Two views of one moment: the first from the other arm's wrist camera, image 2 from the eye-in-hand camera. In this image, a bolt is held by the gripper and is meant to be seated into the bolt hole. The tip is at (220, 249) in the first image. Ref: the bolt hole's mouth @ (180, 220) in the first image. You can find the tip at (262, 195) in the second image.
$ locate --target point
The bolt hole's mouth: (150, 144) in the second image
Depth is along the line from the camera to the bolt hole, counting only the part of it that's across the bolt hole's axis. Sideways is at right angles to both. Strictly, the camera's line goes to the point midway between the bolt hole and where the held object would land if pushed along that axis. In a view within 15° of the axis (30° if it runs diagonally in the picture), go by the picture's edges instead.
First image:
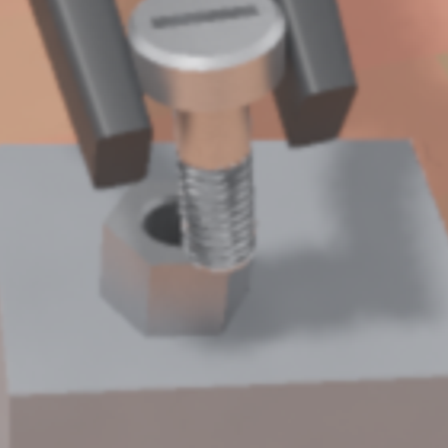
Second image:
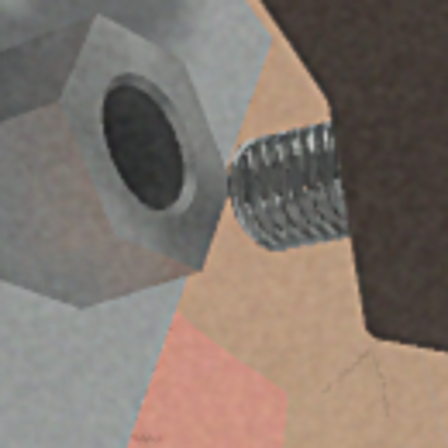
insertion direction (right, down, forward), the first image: [-0.11, 0.72, 0.69]
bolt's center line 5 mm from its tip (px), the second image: (307, 186)
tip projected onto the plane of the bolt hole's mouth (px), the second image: (234, 205)
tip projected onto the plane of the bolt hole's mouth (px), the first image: (218, 267)
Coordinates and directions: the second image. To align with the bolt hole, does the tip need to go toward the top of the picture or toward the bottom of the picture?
up
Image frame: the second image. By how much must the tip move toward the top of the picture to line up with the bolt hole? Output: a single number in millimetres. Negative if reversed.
6.9
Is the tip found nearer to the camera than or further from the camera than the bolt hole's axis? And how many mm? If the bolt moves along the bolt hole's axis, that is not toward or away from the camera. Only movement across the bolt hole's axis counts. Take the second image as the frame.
further, 8.8 mm
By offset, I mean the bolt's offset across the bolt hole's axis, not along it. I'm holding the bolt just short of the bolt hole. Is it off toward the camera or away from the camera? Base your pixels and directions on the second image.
It's off away from the camera.
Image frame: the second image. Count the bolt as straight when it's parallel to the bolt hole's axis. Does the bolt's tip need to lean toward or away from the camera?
It needs to lean toward the camera.
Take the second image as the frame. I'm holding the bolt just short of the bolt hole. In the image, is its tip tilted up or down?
Up
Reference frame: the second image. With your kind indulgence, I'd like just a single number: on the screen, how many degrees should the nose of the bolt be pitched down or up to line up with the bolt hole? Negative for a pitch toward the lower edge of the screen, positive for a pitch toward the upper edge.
-4.9°
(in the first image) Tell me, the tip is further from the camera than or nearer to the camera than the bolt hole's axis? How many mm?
nearer, 9.4 mm
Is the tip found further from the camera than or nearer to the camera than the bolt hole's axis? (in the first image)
nearer
